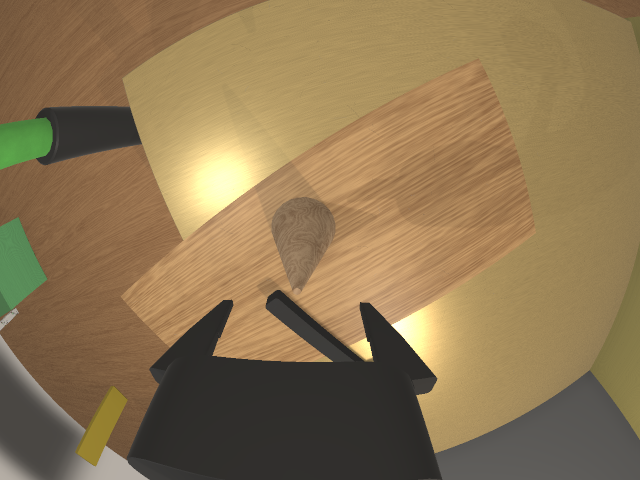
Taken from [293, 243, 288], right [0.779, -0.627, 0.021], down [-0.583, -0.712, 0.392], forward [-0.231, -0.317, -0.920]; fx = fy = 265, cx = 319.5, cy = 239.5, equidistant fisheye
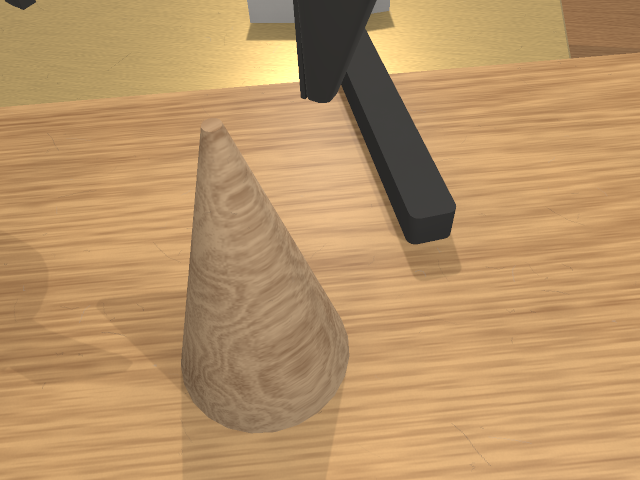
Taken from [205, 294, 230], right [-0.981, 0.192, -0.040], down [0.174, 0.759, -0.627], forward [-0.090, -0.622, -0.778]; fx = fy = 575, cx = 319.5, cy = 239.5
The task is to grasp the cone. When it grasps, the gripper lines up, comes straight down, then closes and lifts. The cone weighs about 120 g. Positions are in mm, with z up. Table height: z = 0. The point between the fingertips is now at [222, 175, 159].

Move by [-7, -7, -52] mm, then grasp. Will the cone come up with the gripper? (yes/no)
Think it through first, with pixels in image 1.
Open fingertips: [250, 274] and [348, 275]
Their height above the table: 107 mm
Way in: clear.
The fingers overlap it by 21 mm from their tips.
Width at the pads: 16 mm
Once gripped, the pads press on it about 15° from head-on.
Weight: about 120 g
Center of mass: [302, 240], 1 mm horizontally from the middle of where it's gripped
The pads can hold that.
Answer: yes
